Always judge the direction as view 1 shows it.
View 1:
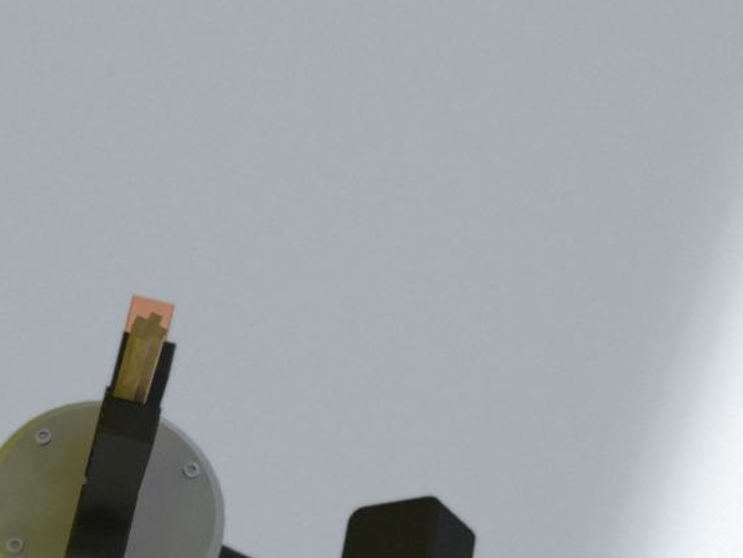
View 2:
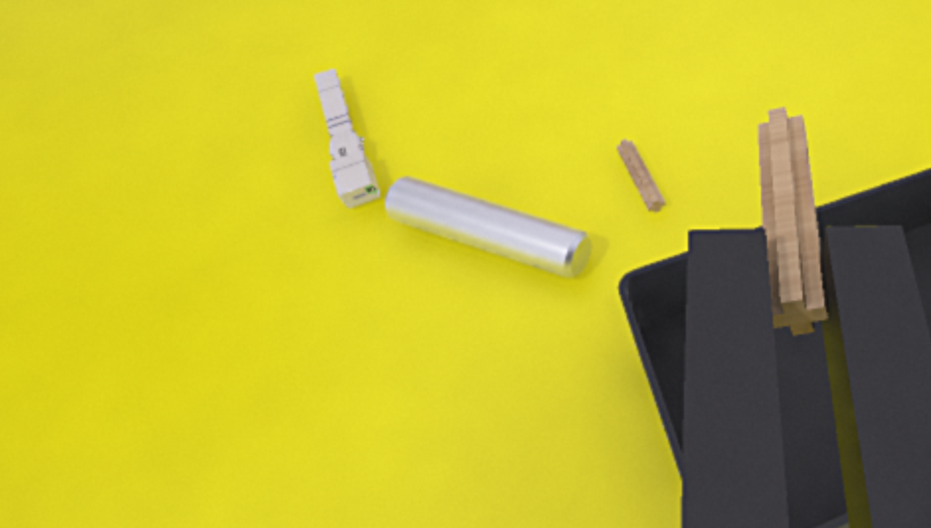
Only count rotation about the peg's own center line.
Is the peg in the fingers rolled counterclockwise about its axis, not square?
No
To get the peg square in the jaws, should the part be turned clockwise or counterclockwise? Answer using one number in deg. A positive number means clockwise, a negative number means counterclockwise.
-15
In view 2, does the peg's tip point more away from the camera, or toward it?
Away
